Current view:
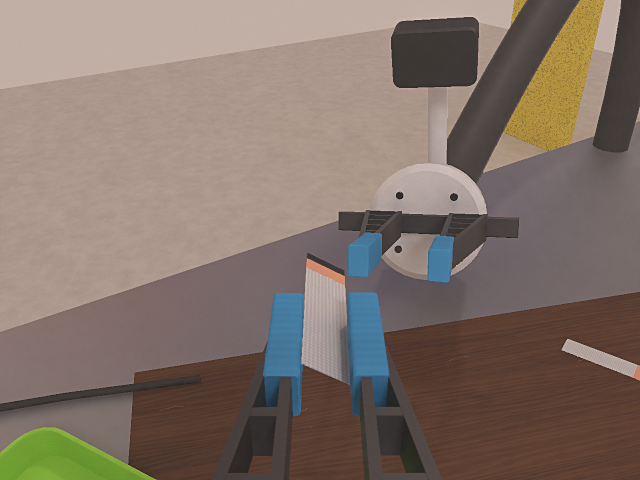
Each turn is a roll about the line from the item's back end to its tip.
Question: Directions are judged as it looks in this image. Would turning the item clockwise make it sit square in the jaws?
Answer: No

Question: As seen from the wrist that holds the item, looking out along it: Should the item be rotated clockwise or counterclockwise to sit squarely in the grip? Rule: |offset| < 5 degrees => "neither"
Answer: Counterclockwise
